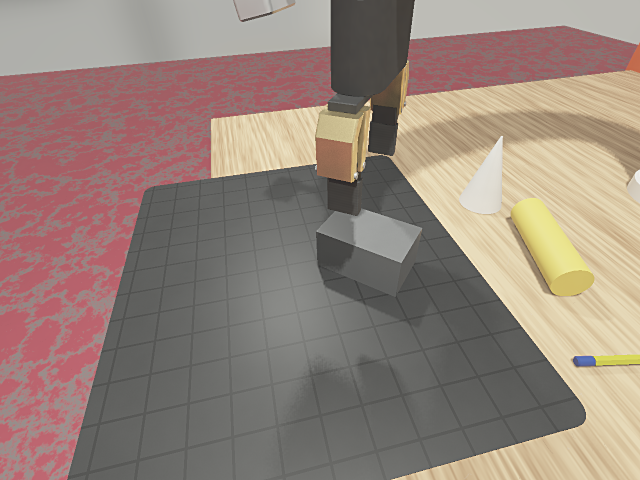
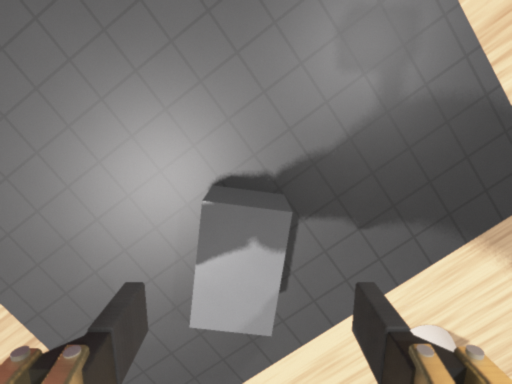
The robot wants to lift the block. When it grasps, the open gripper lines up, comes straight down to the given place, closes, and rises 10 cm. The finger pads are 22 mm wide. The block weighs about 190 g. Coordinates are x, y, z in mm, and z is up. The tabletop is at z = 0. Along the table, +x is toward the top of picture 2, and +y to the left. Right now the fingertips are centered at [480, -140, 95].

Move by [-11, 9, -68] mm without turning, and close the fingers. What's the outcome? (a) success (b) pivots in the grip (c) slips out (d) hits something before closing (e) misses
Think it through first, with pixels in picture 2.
Open fingertips: [169, 261] and [305, 261]
Their height above the table: 27 mm
Way in: clear.
The fingers overlap it by 18 mm from their tips.
Width at the pads: 56 mm
Once gripped, the pads press on it about 5° from head-on.
Weight: about 190 g
Center of mass: [240, 256], 2 mm horizontally from the middle of where it's gripped
The pads can hold that.
Answer: a

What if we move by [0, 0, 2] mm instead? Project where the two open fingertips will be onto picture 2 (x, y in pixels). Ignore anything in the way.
[145, 310] and [355, 310]

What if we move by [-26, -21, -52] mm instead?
[211, 294] and [355, 294]

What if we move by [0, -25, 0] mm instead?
[203, 306] and [408, 306]
